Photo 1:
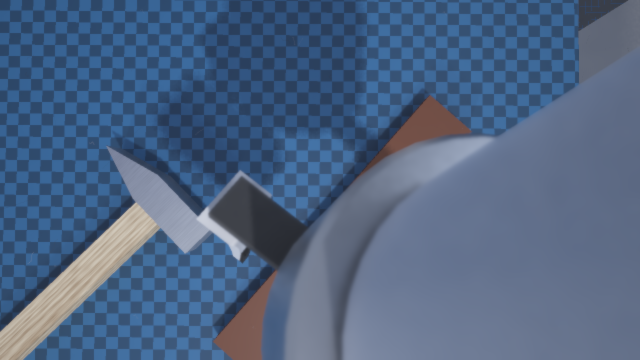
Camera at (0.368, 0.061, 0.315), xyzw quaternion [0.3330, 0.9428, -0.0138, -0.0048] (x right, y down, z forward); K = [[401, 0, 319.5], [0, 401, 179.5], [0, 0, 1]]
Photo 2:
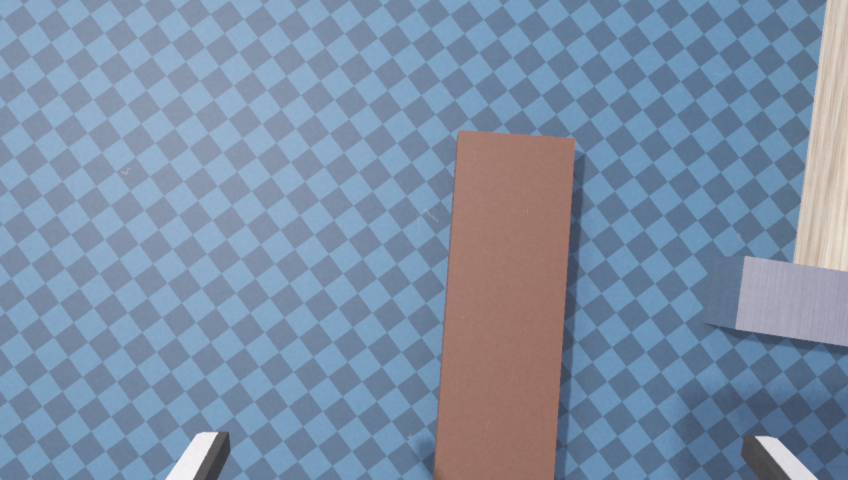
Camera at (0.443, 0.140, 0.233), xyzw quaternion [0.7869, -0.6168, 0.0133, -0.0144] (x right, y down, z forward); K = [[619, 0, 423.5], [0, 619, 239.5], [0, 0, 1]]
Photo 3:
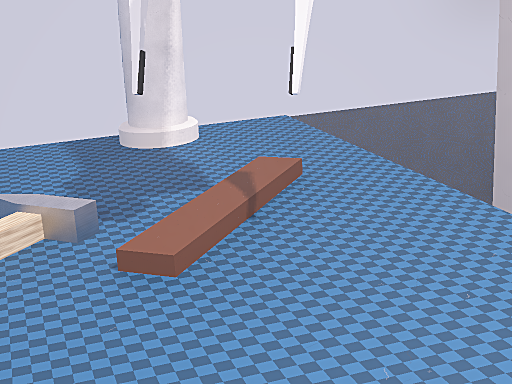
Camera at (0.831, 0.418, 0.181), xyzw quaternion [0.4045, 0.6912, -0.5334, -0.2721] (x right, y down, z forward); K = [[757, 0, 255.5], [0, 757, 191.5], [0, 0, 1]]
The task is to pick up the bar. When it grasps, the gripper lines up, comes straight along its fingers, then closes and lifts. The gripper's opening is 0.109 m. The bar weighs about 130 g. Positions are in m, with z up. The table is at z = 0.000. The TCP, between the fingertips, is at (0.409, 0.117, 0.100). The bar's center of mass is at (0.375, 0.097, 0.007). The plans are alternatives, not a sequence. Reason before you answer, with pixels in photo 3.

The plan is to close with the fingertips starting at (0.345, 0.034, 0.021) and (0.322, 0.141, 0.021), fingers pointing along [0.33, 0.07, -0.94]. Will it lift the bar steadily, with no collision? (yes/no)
Open fingertips: (182, 170) and (307, 176)
Their height above the table: 0.021 m
Way in: clear.
Between the pads: nothing. They close 0.006 m short of it.
Answer: no

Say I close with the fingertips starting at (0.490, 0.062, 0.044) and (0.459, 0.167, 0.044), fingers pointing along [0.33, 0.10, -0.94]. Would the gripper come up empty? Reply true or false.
Open fingertips: (79, 195) and (238, 199)
Their height above the table: 0.044 m
Way in: clear.
Between the pads: nothing. They close 0.030 m short of it.
Answer: true
